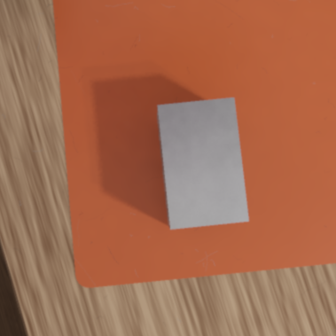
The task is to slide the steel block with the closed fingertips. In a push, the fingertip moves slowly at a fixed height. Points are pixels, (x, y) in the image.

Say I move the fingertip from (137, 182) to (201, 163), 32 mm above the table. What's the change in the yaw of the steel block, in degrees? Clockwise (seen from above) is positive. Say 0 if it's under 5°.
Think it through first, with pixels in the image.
In the image, it goes mostly right.
The center of mass is at (199, 165).
The push's line passes through the center of mass.
Pushing right, through the center of mass, slides it with almost no turn.
Answer: 0
